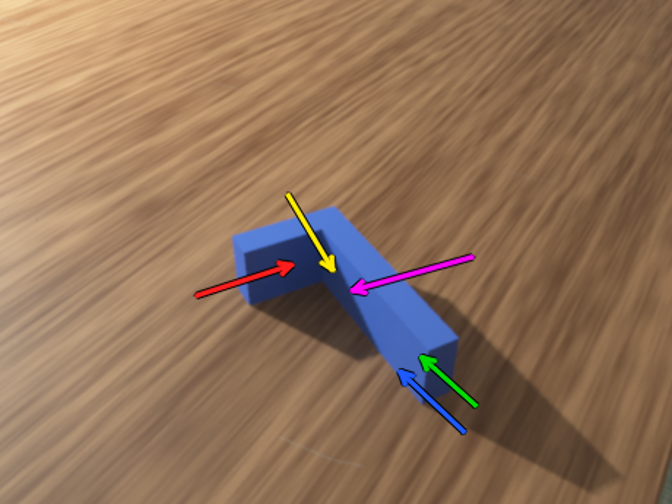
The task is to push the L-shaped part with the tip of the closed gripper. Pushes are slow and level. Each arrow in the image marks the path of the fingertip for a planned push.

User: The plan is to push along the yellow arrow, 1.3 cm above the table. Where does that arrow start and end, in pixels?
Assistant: From (288, 195) to (332, 269)

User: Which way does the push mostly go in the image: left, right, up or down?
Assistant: down

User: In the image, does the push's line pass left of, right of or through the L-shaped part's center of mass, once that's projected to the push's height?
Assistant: Through it

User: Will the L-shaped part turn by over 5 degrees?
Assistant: No.
